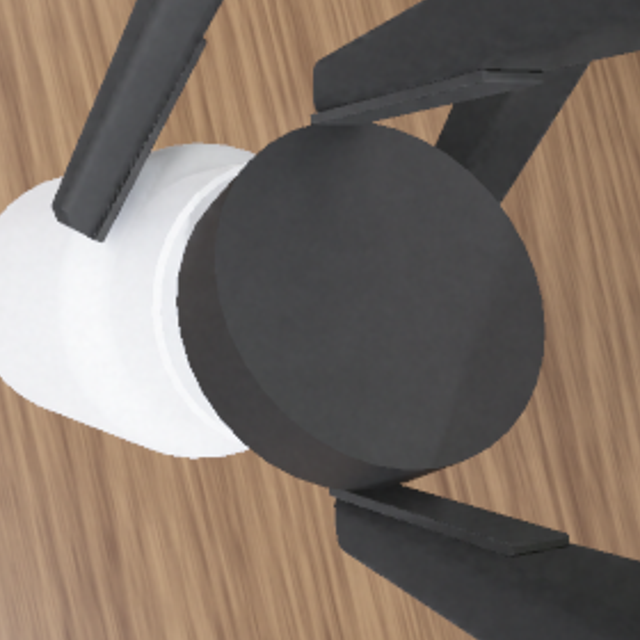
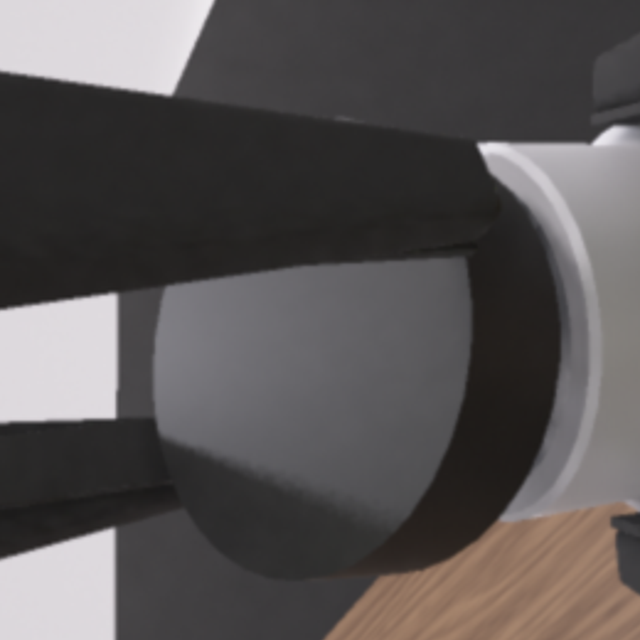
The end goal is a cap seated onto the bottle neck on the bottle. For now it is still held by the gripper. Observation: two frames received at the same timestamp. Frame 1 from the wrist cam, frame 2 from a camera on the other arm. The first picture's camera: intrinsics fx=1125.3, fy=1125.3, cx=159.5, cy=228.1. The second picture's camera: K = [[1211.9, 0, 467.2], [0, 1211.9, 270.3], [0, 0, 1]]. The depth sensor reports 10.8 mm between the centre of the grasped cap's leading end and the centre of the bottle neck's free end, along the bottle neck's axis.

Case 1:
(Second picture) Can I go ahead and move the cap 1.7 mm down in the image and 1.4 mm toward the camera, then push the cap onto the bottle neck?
No. That move goes the wrong way. Swing the cap's rear end 9° down in the image and 18° away from the camera, pivoting on its leading end. Move the cap 1.7 mm up in the image and 1.4 mm toward the camera. Then guide it straight on.
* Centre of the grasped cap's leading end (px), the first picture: [335, 319]
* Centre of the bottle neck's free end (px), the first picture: [291, 303]
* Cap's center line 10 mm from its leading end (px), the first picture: [371, 295]
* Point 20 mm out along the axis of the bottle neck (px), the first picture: [365, 306]
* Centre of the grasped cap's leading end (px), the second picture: [389, 355]
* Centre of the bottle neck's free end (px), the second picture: [477, 332]
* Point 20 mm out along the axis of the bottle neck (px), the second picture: [316, 346]
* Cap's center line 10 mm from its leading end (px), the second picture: [322, 346]
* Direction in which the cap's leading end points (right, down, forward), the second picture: [0.64, 0.15, 0.75]
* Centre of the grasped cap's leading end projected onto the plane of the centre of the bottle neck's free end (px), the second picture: [471, 348]
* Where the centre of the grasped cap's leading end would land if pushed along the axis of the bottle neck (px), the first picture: [297, 316]

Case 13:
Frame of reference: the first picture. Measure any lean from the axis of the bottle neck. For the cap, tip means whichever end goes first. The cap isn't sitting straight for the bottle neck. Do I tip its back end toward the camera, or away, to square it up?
Away
